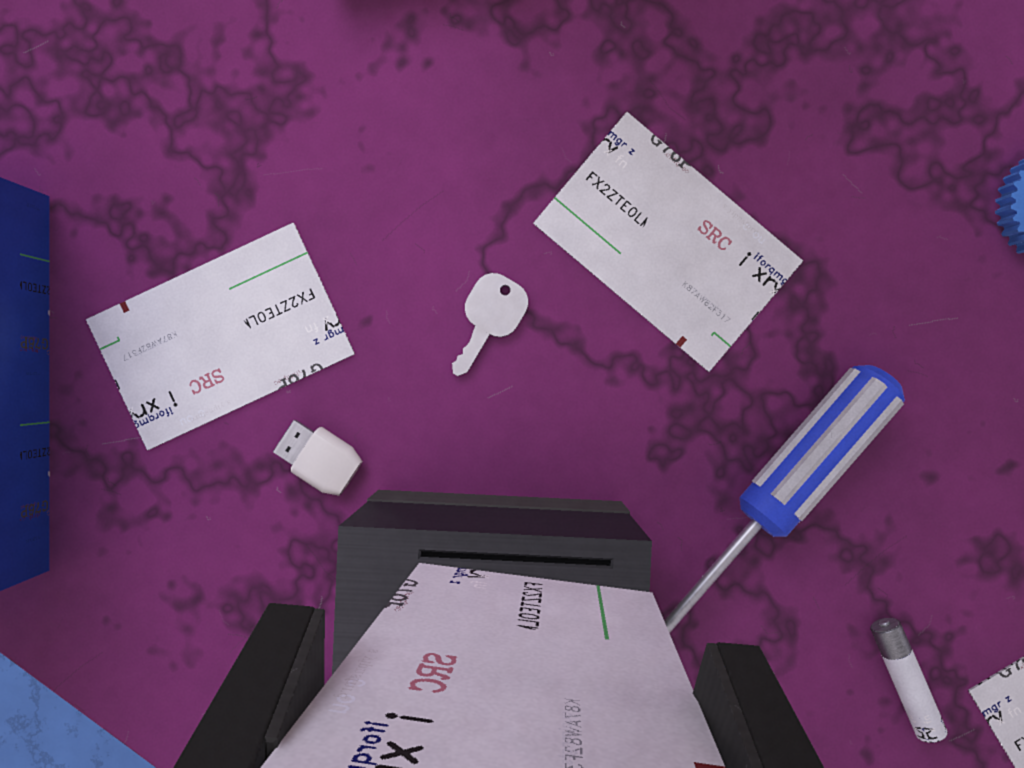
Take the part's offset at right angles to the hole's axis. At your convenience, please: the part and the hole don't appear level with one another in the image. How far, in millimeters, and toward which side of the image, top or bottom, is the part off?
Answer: Toward the top, 5.6 mm

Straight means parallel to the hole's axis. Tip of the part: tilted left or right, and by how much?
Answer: Right by 4.0°

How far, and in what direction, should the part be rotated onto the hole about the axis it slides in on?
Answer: 3.4 degrees counterclockwise

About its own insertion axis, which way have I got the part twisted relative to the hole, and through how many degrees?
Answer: Clockwise, through 3.4 degrees.

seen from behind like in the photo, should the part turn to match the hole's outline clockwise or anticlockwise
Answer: anticlockwise

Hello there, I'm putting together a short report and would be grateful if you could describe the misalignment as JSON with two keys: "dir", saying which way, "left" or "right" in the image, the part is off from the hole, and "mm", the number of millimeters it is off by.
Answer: {"dir": "right", "mm": 4.2}

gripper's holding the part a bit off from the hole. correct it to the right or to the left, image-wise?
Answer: to the left

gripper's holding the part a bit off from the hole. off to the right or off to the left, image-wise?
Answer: to the right
